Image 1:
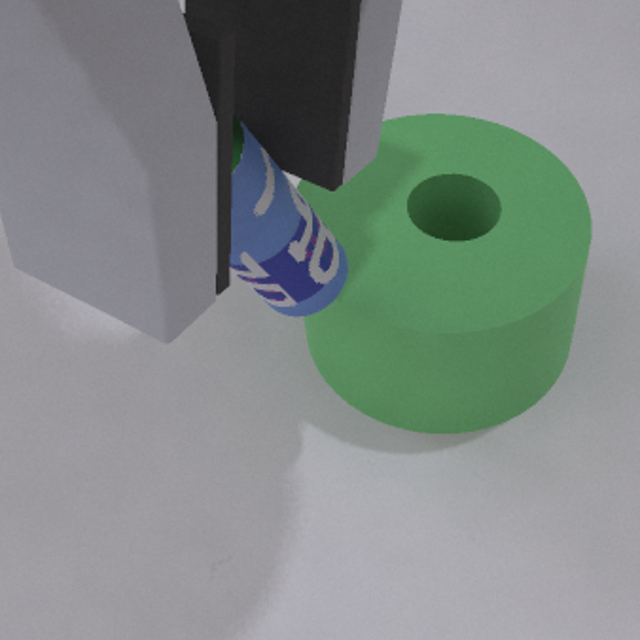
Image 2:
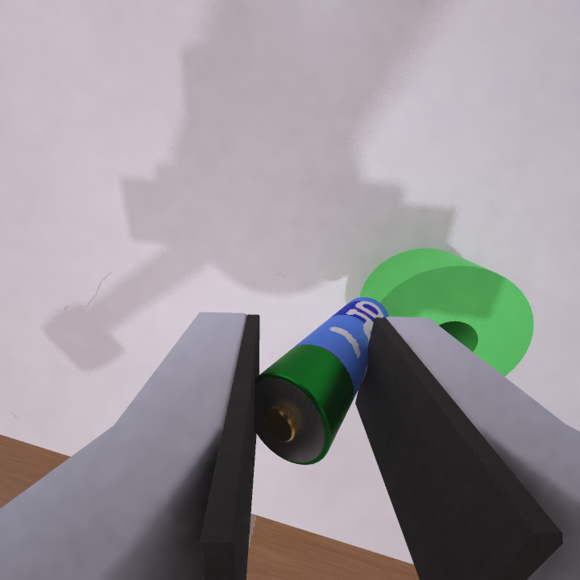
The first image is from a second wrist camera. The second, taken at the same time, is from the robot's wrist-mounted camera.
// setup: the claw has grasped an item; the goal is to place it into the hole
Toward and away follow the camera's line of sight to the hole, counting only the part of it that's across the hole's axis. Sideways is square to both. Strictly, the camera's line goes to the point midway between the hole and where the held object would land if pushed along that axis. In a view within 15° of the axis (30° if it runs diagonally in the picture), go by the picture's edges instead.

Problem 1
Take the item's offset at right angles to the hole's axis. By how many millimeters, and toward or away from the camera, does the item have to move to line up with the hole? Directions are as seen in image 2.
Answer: 26.8 mm away from the camera.
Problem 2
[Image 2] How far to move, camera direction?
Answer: 26.8 mm away from the camera.
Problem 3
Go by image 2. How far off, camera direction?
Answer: 26.8 mm too close to the camera.
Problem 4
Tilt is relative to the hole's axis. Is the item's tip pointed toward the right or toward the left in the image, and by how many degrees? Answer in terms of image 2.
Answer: Toward the right, 13°
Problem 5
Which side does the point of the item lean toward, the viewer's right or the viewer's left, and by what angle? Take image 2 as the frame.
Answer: The viewer's right, 13°
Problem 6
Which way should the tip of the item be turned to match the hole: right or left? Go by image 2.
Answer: Left
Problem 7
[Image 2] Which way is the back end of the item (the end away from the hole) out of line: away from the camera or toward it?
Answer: Toward it
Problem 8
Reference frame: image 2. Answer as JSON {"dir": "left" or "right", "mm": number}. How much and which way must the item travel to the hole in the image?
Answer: {"dir": "right", "mm": 19.2}
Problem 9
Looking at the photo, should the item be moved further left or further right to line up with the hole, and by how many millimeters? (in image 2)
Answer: Further right, 19.2 mm
